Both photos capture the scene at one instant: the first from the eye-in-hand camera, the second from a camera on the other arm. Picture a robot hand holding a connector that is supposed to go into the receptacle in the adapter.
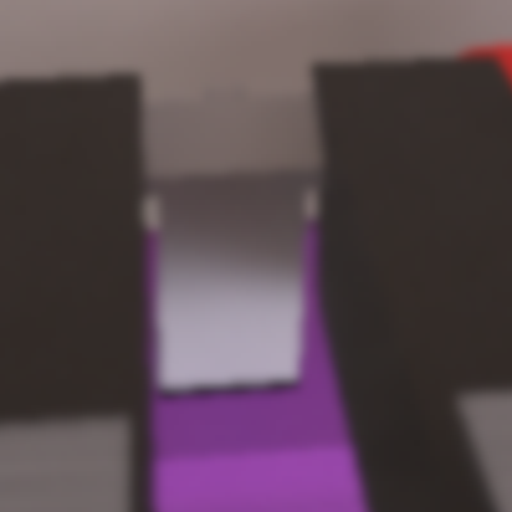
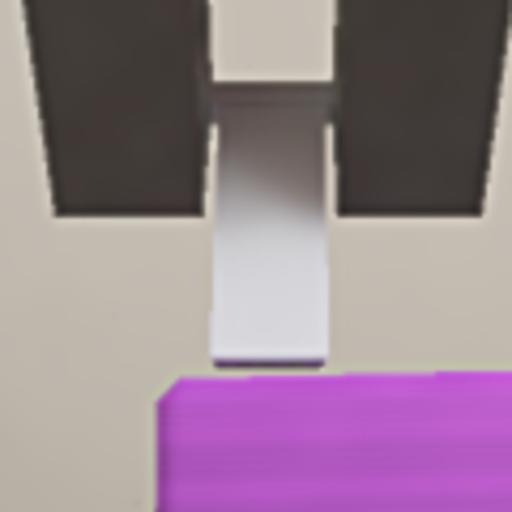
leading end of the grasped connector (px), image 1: (226, 350)
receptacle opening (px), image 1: (226, 353)
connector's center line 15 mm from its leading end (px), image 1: (229, 216)
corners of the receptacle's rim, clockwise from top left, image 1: (155, 318), (291, 308), (299, 389), (158, 399)
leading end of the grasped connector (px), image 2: (270, 365)
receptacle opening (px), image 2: (269, 376)
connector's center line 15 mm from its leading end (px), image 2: (271, 183)
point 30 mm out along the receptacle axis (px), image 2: (267, 10)
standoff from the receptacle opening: 0.8 mm
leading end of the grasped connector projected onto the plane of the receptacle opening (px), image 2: (270, 376)
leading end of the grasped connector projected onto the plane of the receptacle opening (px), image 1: (226, 355)
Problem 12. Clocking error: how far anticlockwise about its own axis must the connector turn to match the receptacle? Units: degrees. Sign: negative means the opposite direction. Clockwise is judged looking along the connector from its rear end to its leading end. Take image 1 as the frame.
0
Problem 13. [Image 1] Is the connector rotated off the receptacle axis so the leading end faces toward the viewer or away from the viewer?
toward
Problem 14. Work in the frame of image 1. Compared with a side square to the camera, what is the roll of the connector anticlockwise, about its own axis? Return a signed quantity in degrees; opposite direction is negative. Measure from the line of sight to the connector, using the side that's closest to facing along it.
6
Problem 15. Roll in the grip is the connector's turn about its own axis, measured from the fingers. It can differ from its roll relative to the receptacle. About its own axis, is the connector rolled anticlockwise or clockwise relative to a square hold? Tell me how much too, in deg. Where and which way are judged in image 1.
0 degrees
